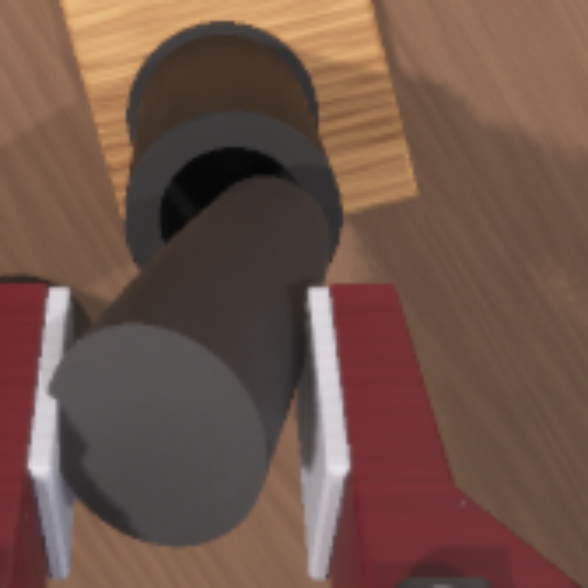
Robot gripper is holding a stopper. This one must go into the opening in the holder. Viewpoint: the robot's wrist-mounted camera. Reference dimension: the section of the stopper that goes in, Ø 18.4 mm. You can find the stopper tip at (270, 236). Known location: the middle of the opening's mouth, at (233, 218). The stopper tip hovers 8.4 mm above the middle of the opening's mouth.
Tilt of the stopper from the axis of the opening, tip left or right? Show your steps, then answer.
Tip at (270, 236)
30 mm back along its center line: (194, 365)
If it were straight, that would be at (294, 372)
The difference has a component of 98.8 px left
At about 10.85 px/mm, that's 98.8 / 10.85 = 9.1 mm
Its tail end leans asin(9.1 / 30) = 18° that way, so its tip points right
Final answer: right
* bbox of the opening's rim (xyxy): [159, 147, 306, 288]
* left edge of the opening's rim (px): (159, 228)
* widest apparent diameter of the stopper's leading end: 127 px
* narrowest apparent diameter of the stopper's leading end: 112 px
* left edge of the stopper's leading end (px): (211, 237)
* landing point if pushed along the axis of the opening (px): (265, 208)
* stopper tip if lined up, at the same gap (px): (236, 246)
